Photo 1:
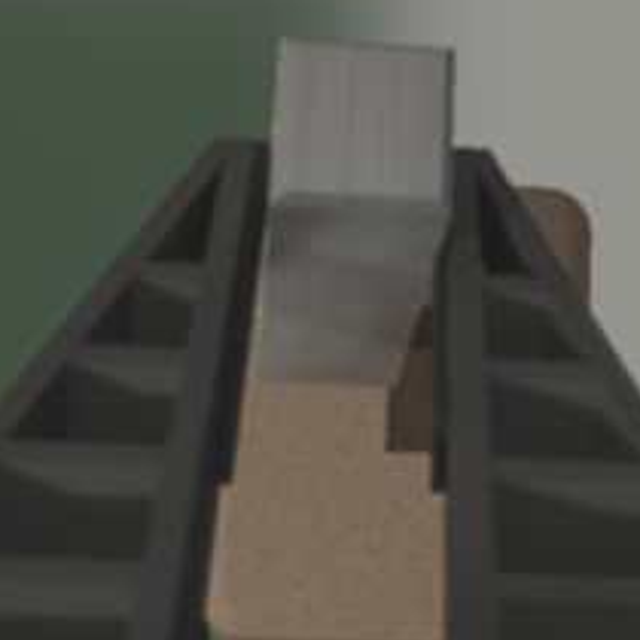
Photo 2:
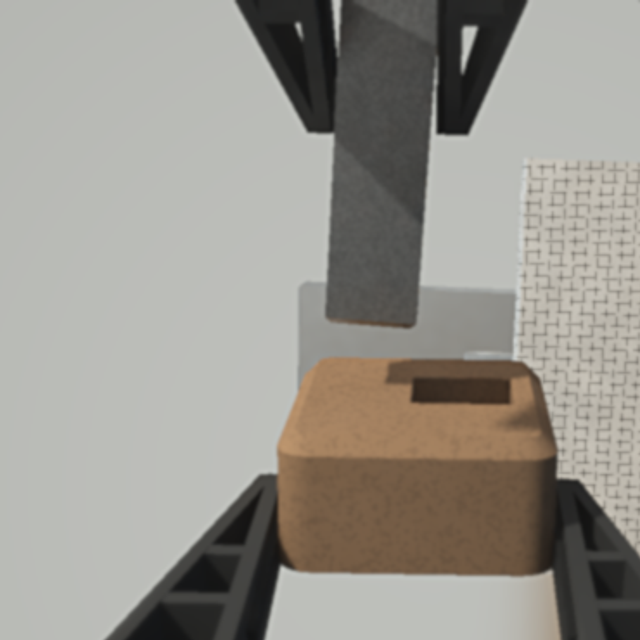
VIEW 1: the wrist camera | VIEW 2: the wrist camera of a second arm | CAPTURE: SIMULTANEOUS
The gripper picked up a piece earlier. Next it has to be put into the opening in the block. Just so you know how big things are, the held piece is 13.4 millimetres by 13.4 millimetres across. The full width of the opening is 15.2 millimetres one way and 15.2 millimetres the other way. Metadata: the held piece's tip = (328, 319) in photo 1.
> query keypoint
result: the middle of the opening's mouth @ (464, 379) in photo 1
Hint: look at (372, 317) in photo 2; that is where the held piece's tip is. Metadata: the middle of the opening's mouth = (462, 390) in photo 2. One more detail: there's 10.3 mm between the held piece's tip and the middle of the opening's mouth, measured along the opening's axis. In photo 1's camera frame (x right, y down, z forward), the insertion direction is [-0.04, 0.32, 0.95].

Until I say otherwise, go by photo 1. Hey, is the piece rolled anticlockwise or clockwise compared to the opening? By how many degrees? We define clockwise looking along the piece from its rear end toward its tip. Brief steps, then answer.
Across its tip, its midline runs from (268, 316) to (387, 322)
Matched to the opening, that would run from (268, 316) to (387, 322)
So it's rolled about 0°
Answer: 0 degrees

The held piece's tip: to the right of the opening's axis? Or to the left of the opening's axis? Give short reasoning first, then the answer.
Tip at (328, 319), opening at (464, 379)
Gap along the axis ≈ 10.3 mm
Pushed straight in, it lands at (329, 346)
Its miss has a component of 135.5 px to the left
Scale that way ≈ 9.89 px/mm
Offset = 135.5 / 9.89 = 13.7 mm
Answer: left

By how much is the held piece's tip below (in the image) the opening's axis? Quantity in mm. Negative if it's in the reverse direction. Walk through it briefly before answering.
Tip at (328, 319), opening at (464, 379)
Gap along the axis ≈ 10.3 mm
Pushed straight in, it lands at (329, 346)
Its miss has a component of 32.0 px toward the top of the picture
Scale that way ≈ 9.61 px/mm
Offset = 32.0 / 9.61 = 3.3 mm
Answer: -3.3

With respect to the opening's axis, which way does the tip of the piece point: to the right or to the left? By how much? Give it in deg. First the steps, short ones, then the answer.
Tip at (328, 319)
50 mm back along its center line: (360, 148)
If it were straight, that would be at (320, 146)
The difference has a component of 39.9 px to the right
At about 12.97 px/mm, that's 39.9 / 12.97 = 3.1 mm
Its rear end leans asin(3.1 / 50) = 4° that way, so its tip points to the left
Answer: left, 4 degrees
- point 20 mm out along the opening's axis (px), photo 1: (473, 327)
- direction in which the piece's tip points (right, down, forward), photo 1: [-0.10, 0.32, 0.94]
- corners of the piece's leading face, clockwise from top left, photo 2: (337, 306), (411, 312), (409, 328), (331, 322)
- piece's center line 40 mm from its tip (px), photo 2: (389, 39)
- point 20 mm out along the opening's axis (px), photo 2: (465, 258)
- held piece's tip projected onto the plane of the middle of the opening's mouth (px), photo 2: (372, 383)

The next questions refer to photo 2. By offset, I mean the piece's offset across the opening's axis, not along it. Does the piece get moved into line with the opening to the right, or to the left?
right

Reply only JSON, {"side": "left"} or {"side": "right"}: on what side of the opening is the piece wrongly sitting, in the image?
{"side": "left"}
